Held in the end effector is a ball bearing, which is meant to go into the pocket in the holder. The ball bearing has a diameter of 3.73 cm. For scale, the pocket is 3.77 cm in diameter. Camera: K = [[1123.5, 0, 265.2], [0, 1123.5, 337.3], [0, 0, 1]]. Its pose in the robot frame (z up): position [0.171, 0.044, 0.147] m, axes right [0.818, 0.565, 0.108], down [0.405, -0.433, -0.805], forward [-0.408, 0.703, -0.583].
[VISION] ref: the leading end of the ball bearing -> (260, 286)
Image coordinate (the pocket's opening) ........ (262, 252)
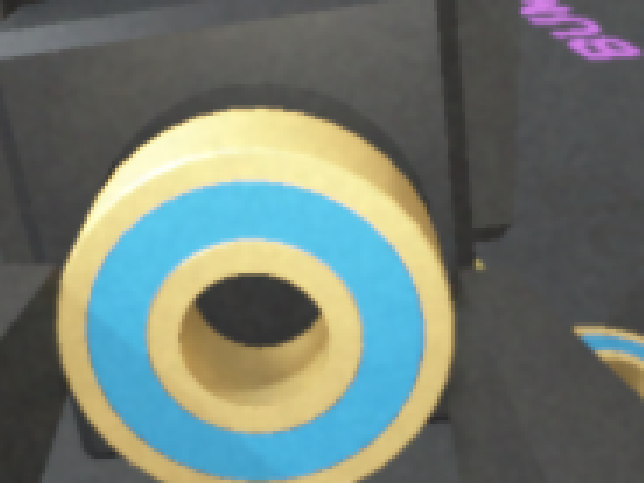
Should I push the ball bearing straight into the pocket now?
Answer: Yes. It's lined up and straight, so guide it straight in.
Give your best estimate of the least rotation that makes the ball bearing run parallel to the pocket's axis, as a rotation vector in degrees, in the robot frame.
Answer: [0, 0, 0]
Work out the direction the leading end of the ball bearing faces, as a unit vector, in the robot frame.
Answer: [-0.52, 0.84, -0.15]
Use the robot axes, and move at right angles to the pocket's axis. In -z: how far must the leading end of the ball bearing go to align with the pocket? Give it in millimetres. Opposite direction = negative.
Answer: 0.0
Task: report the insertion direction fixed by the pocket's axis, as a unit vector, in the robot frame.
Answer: [-0.52, 0.84, -0.15]
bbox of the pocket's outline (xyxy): [93, 83, 434, 400]
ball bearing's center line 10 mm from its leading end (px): (255, 330)
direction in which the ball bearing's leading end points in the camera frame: [0.04, -0.46, 0.89]
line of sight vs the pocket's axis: 23 degrees
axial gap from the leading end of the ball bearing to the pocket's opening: 9.0 mm
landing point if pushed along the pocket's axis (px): (263, 252)
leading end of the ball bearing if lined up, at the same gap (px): (259, 286)
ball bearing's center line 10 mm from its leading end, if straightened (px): (255, 330)
